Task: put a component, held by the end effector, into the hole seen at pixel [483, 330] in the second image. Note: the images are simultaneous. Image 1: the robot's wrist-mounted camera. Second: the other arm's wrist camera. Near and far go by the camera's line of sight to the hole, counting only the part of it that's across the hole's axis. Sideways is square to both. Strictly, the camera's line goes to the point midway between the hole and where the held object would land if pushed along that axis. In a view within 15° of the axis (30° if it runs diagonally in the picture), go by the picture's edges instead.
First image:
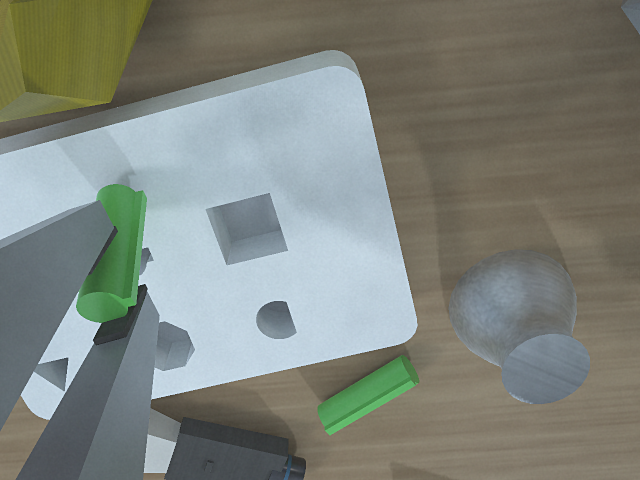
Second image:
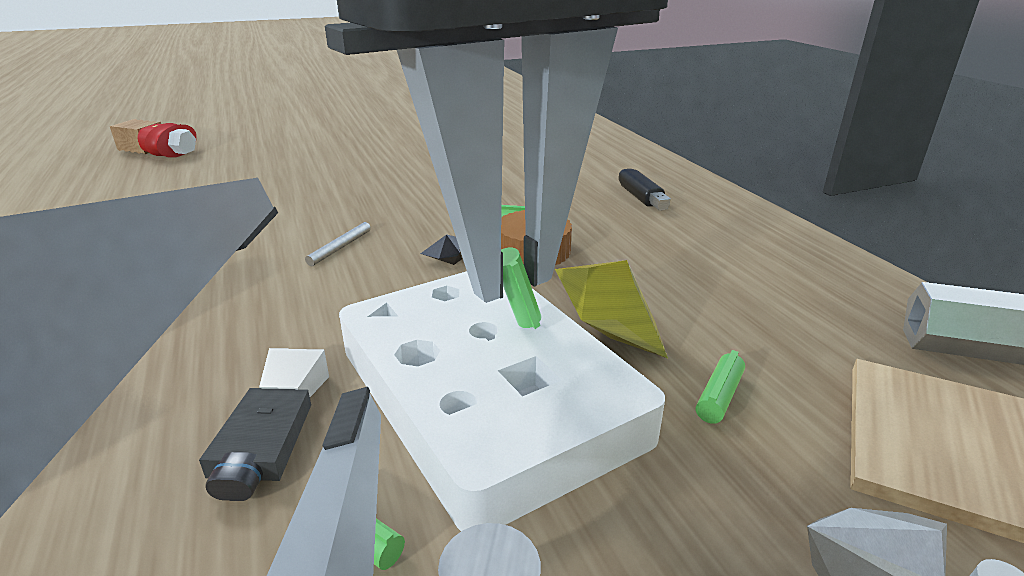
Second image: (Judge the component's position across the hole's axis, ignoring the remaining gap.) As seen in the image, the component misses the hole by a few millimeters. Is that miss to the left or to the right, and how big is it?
To the right, 17.8 mm
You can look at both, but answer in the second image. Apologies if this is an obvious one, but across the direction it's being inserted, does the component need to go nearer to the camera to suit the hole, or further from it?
nearer
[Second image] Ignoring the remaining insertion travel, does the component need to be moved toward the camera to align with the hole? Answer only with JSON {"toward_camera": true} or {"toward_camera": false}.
{"toward_camera": true}
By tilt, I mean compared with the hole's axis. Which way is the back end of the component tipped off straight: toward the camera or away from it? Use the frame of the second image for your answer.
The back end is tipped toward the camera.
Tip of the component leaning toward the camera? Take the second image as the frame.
No
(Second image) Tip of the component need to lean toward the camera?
Yes
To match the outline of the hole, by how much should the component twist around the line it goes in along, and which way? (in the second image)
Anticlockwise, 3°.
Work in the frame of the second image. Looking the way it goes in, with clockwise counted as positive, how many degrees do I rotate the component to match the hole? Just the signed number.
-3
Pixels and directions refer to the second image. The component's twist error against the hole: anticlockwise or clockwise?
The twist error is clockwise.
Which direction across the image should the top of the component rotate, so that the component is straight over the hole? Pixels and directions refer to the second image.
Right
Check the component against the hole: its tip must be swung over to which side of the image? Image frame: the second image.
Left
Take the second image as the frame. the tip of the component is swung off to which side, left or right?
right
